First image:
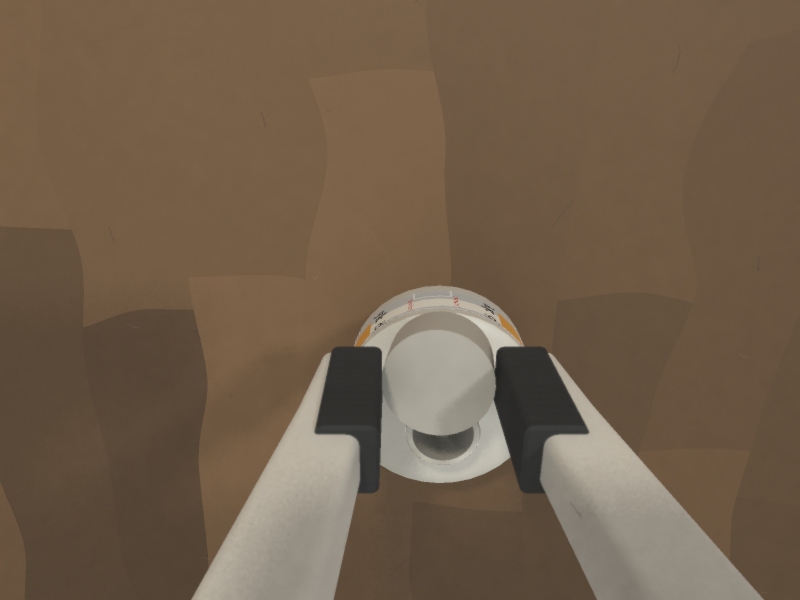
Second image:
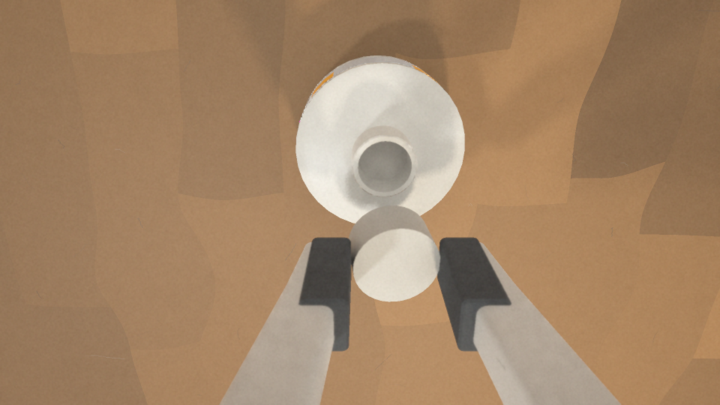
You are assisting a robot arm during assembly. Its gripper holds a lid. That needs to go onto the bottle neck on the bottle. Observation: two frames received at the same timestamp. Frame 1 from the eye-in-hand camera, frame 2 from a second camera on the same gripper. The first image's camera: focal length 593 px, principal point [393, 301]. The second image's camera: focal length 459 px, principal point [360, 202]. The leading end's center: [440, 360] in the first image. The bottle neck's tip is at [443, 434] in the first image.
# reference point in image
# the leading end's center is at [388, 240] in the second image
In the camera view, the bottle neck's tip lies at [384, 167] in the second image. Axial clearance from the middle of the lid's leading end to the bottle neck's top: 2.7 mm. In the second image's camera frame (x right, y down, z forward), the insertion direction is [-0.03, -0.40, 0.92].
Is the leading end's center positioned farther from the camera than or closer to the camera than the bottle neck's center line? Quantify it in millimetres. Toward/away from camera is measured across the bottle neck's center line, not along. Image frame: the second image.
farther, 19.6 mm
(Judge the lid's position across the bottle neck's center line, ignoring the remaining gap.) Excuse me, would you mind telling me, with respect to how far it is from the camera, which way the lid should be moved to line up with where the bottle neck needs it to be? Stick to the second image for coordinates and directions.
Nearer the camera
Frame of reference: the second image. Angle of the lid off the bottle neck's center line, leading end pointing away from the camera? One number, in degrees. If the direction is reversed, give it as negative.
-5
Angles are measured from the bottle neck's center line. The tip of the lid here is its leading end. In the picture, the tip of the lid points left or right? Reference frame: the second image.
left
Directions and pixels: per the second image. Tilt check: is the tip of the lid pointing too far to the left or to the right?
left
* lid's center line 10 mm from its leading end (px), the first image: [438, 379]
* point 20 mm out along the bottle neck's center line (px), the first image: [447, 492]
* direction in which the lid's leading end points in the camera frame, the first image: [0.13, -0.28, 0.95]
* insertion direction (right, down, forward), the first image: [0.03, -0.35, 0.94]
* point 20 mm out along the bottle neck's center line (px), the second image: [392, 197]
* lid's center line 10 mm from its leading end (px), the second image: [395, 262]
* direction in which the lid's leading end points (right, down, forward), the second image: [-0.13, -0.46, 0.88]
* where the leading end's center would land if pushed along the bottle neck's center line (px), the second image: [387, 235]
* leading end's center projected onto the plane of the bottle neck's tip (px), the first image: [440, 354]
